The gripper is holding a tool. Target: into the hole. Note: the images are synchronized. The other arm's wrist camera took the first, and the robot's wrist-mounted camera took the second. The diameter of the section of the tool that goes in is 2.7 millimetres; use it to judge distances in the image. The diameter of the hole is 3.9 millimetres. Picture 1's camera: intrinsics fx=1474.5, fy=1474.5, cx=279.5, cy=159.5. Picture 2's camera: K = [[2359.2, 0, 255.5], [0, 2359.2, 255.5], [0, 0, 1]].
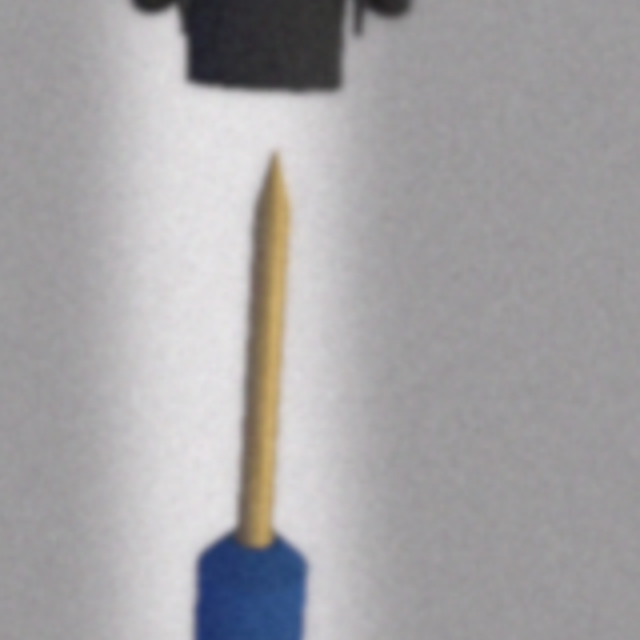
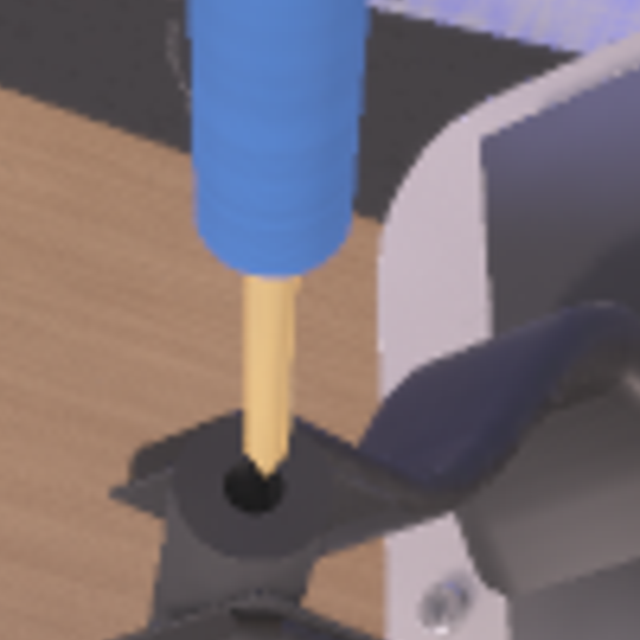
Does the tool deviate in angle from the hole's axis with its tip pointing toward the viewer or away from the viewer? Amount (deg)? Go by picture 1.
toward, 6°
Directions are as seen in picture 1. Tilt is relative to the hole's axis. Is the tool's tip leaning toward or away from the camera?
It's leaning toward the camera.
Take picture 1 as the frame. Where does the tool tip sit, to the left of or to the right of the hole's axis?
right
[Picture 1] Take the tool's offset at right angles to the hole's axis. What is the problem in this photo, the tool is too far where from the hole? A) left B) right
B
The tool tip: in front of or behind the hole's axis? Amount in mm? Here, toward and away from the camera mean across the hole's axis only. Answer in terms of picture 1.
in front, 0.3 mm
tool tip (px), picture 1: [275, 148]
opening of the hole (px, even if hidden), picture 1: [263, 85]
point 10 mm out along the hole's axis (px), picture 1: [255, 237]
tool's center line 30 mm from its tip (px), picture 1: [252, 566]
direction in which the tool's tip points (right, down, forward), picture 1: [0.05, -0.97, -0.25]
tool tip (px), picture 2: [266, 472]
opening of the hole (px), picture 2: [254, 486]
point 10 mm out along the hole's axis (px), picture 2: [272, 412]
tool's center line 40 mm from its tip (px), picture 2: [276, 93]
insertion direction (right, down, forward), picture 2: [-0.11, 0.52, 0.85]
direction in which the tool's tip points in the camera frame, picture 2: [-0.01, 0.52, 0.85]
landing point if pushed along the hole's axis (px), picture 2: [258, 500]
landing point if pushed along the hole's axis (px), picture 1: [278, 86]
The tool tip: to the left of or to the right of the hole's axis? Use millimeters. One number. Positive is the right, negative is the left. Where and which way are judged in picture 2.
0.5
